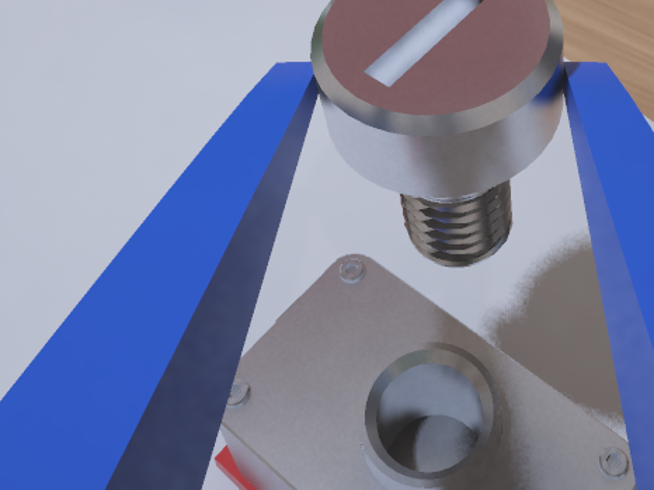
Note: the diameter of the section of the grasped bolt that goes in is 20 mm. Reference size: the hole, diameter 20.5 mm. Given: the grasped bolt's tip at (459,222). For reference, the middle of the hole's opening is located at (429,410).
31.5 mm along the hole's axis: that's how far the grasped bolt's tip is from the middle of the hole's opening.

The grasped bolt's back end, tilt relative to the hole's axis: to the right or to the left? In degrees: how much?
2° left
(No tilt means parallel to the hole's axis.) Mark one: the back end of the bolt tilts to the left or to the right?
left
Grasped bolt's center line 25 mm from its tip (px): (449,137)
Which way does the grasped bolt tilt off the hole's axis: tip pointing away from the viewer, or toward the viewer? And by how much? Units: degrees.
1° away
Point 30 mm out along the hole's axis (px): (420,331)
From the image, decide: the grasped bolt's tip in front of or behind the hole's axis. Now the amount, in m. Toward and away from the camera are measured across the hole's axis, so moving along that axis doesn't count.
0.0197 m behind
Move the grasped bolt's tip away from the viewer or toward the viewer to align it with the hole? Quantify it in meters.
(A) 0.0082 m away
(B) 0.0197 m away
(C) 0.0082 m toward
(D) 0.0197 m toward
D
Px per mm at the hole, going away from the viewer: 5.3
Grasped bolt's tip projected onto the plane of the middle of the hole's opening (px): (463,310)
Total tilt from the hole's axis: 2°
